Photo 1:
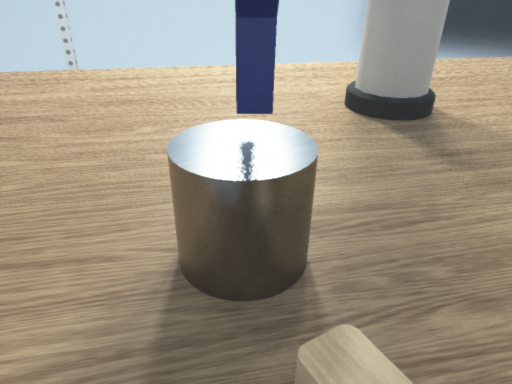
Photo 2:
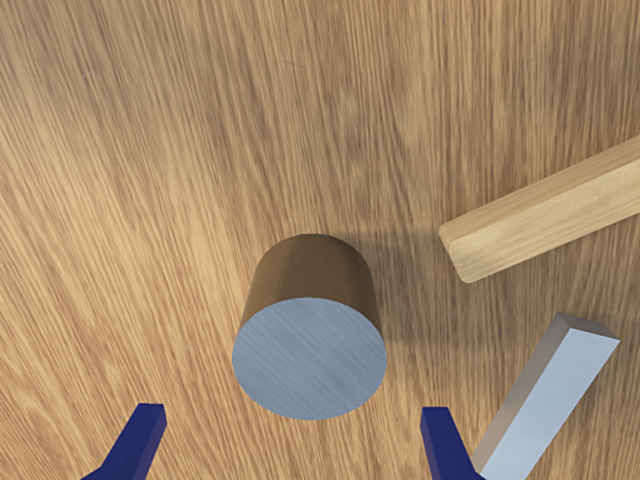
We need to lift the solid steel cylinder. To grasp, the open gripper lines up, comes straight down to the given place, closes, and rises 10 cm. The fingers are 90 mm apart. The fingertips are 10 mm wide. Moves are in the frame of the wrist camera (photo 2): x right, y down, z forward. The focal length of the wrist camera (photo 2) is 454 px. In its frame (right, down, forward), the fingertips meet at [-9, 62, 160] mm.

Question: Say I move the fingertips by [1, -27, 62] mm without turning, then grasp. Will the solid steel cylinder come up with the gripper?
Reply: Yes

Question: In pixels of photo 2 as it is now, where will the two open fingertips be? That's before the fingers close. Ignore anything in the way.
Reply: [210, 310] and [393, 312]

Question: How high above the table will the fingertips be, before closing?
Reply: 23 mm

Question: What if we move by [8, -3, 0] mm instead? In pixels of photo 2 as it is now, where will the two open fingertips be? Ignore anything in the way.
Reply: [189, 405] and [444, 408]

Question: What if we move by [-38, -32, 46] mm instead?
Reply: [117, 304] and [314, 306]

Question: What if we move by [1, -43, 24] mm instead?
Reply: [187, 285] and [409, 288]

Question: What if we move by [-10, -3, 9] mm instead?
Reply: [148, 398] and [389, 400]
